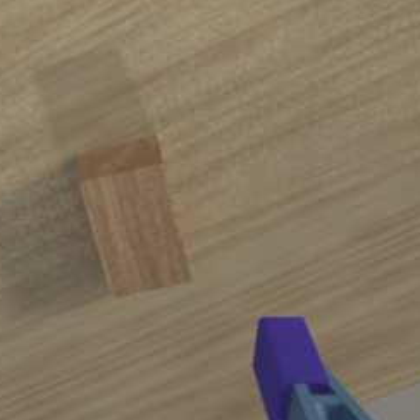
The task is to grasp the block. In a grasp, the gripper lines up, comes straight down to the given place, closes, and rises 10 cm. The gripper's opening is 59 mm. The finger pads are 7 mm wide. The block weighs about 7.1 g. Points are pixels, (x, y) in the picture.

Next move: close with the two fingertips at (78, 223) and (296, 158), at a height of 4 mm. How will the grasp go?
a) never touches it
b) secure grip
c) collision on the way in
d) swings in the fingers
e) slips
b
